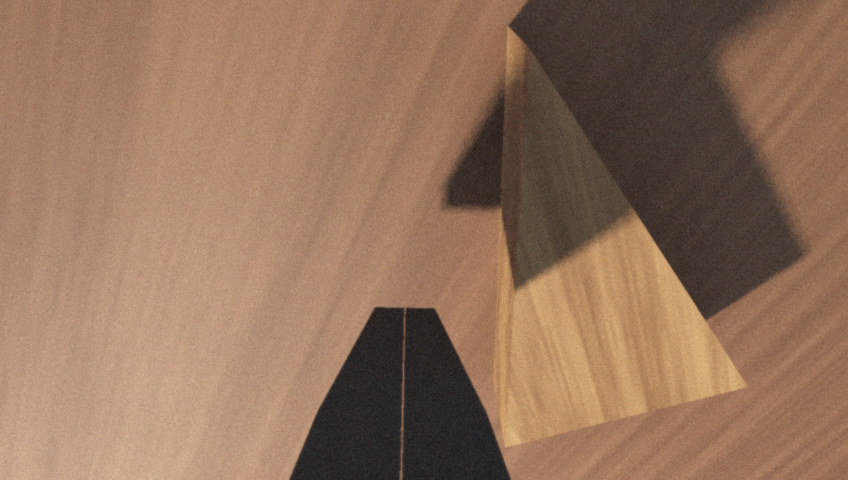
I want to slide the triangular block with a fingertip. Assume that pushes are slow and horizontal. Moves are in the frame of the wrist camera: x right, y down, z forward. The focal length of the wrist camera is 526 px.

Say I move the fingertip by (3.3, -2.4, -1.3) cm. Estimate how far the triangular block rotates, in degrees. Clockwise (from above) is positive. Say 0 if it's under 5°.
25
